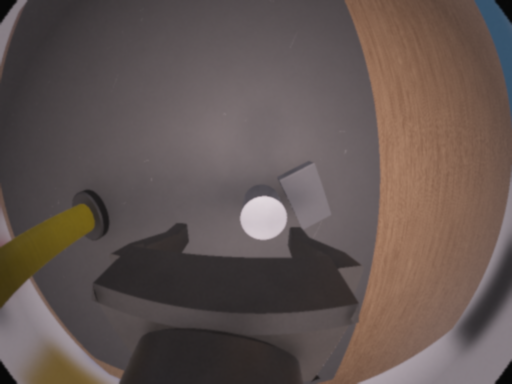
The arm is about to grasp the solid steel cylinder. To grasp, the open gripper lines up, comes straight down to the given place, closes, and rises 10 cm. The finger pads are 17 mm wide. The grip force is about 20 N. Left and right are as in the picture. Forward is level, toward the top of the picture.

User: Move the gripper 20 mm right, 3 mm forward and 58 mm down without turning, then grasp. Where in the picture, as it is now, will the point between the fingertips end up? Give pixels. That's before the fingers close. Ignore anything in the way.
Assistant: [261, 208]

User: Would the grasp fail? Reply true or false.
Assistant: false

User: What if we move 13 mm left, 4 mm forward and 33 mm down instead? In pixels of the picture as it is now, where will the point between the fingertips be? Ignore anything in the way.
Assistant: [225, 215]

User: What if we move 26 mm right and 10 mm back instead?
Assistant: [270, 247]

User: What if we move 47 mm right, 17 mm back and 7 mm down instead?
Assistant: [294, 249]

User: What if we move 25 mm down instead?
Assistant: [239, 223]

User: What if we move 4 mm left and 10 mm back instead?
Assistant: [233, 247]

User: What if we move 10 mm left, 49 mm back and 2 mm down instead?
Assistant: [228, 282]

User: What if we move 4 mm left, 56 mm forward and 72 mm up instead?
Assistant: [202, 178]

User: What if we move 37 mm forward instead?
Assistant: [235, 188]
